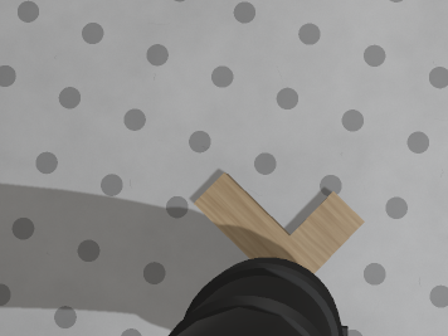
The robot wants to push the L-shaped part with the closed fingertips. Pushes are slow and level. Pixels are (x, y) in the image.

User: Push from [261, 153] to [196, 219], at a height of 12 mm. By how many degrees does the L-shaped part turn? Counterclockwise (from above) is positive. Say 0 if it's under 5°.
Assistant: 34
